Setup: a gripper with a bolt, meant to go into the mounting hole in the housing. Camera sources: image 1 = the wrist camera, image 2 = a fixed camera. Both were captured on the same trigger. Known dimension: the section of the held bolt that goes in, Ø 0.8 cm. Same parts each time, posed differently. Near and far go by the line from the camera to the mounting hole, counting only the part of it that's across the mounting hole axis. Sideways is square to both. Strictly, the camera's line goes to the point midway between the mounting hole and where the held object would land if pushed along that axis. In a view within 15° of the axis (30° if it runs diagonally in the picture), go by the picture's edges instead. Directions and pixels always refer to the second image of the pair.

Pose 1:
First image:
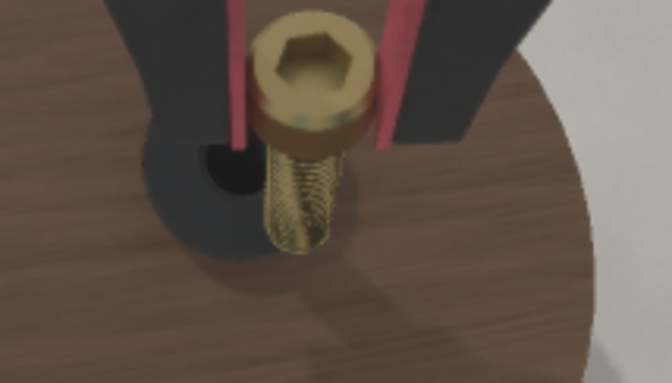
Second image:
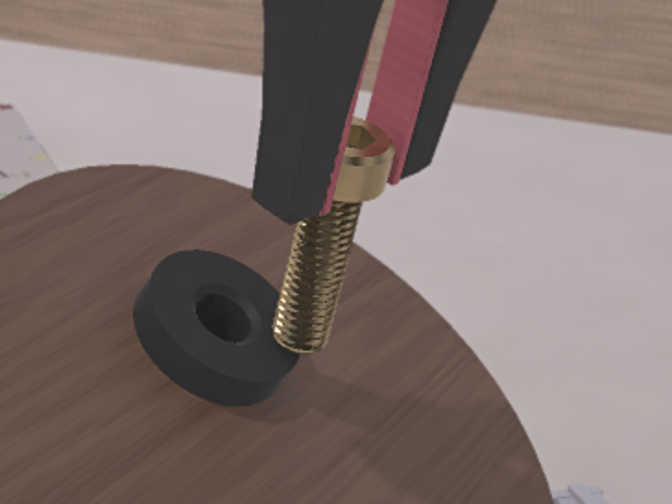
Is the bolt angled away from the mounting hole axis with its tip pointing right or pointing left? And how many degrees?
Right, 19 degrees

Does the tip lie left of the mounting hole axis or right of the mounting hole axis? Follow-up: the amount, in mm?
Right, 10 mm

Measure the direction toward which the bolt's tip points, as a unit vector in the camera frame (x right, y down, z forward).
[-0.14, 0.84, 0.53]

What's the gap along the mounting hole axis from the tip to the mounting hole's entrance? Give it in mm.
2 mm

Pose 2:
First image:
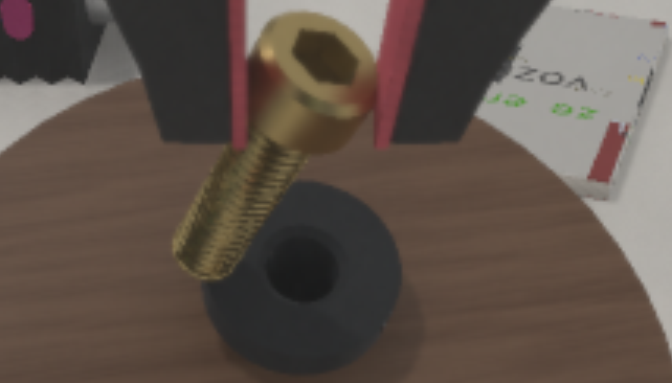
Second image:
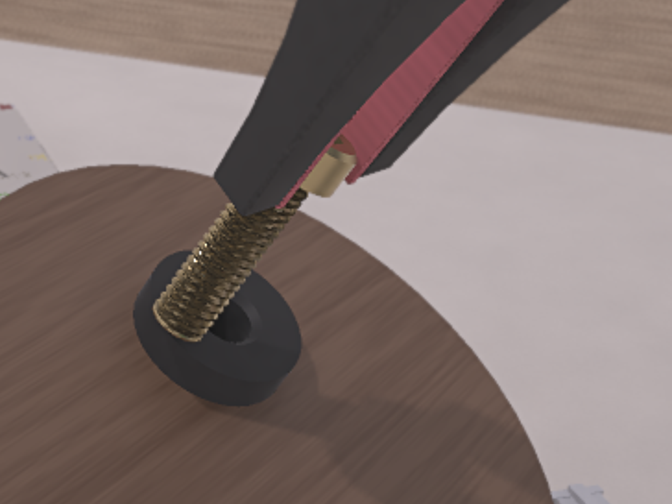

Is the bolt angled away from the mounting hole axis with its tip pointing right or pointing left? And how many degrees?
Left, 2 degrees

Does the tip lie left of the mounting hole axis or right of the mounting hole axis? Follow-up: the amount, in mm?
Left, 5 mm

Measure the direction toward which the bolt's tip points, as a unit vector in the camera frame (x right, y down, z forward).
[-0.55, 0.77, 0.32]

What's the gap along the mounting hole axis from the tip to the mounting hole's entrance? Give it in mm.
2 mm

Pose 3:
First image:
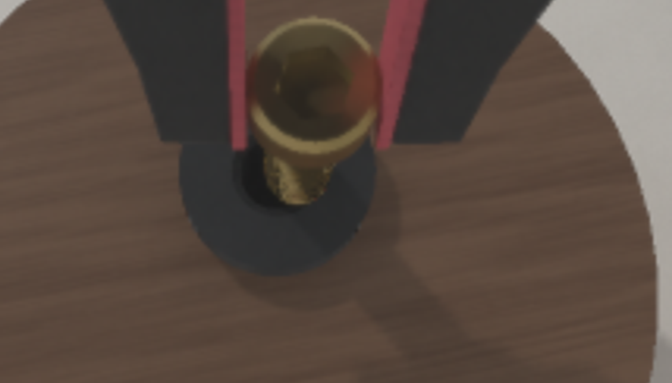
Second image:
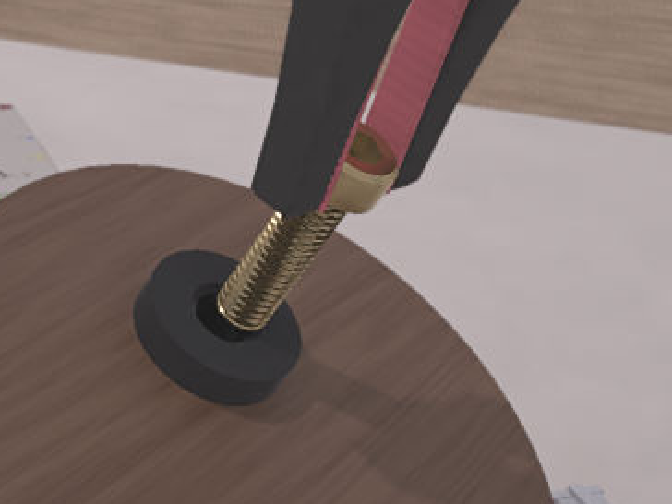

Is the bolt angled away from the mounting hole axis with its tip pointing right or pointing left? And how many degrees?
0 degrees

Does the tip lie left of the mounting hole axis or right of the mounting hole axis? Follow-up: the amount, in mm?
Right, 1 mm

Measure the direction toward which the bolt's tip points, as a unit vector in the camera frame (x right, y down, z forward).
[-0.43, 0.69, 0.59]

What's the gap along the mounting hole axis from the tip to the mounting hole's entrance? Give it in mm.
0 mm
